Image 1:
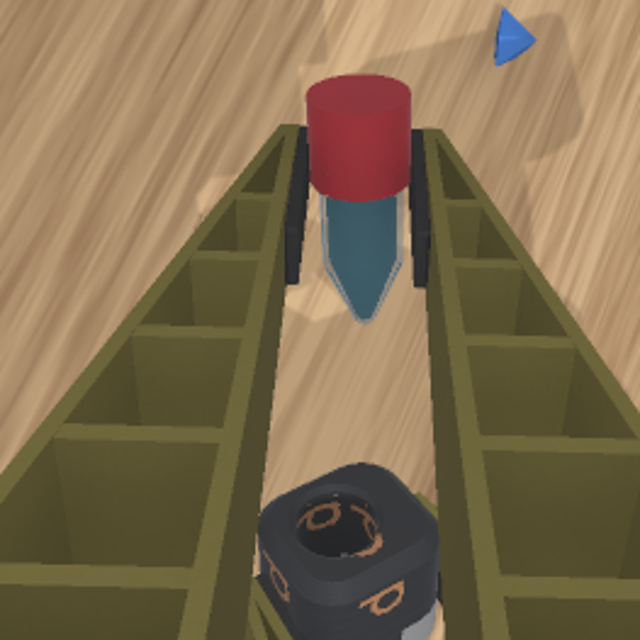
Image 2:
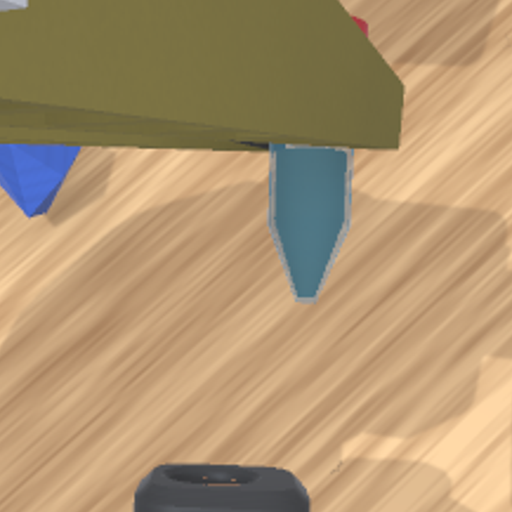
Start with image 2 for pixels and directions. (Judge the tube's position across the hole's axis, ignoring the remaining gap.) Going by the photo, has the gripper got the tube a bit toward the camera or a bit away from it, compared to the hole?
A bit away from the camera, 14.1 mm.
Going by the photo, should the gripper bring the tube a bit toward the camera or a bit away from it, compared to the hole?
A bit toward the camera, 14.1 mm.
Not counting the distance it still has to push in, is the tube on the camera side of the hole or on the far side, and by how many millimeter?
On the far side, 14.1 mm.
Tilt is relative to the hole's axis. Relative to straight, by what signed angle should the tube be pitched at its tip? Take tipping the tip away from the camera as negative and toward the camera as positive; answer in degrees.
-2°
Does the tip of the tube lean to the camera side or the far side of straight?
It leans to the camera side, by 2°.
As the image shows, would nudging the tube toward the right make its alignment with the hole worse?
Yes
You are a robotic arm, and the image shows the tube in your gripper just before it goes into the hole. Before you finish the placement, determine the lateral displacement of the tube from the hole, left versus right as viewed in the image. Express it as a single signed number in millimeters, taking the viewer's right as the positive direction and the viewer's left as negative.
+13.9 mm
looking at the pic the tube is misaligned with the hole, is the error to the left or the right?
to the right
